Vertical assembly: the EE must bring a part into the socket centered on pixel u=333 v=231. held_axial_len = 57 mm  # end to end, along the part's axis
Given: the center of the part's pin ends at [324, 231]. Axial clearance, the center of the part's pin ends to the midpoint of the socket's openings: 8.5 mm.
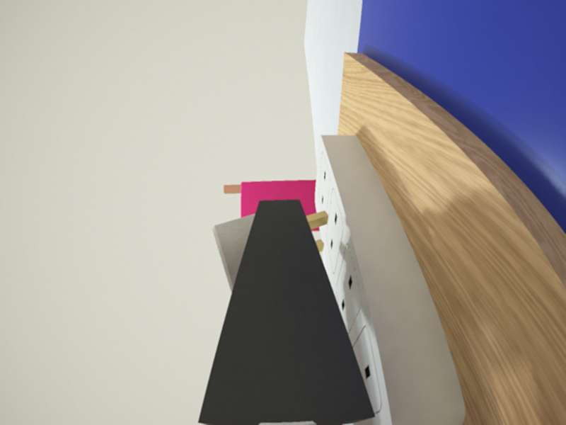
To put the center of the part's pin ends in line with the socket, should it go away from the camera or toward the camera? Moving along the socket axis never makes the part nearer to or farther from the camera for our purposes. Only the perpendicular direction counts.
Away
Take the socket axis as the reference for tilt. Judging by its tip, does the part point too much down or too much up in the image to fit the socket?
up
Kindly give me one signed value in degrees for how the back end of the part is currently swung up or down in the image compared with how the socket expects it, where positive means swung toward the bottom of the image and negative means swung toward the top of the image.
+15.1°
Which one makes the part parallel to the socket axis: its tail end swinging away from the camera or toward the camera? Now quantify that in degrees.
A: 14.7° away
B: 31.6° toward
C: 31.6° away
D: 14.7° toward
A
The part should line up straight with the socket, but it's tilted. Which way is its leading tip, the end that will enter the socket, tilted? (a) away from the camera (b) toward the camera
a
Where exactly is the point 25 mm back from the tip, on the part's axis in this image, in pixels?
[281, 245]
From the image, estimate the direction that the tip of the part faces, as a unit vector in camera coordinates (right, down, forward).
[0.92, -0.27, 0.28]
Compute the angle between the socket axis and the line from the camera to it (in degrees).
79.0
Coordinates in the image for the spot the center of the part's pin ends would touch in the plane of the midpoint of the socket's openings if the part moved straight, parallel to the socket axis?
[339, 231]
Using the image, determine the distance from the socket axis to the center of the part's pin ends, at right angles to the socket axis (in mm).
17.7
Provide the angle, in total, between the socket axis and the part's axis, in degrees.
21.0
